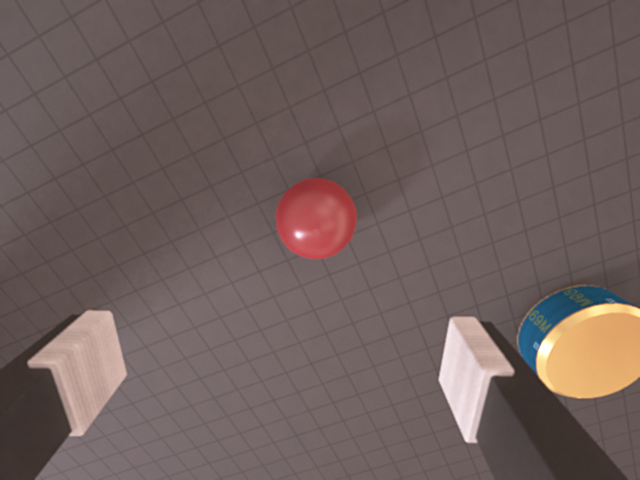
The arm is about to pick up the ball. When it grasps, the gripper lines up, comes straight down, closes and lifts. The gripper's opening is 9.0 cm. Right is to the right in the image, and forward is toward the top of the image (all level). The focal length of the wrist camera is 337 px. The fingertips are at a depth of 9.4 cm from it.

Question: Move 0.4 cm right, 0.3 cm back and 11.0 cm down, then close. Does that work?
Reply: No

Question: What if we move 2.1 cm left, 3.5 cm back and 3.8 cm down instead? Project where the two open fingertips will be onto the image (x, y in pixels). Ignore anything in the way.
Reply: [138, 353] and [352, 356]

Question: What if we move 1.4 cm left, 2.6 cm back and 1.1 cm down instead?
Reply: [114, 386] and [380, 390]

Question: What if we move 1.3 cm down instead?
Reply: [143, 317] and [430, 322]

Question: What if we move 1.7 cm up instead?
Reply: [80, 390] and [467, 397]

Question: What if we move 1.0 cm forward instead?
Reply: [113, 315] and [448, 320]

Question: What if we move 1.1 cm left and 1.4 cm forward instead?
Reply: [67, 300] and [409, 306]

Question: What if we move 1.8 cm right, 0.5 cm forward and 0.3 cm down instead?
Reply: [188, 322] and [507, 327]

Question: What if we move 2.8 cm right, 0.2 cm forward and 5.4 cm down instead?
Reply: [254, 257] and [467, 261]
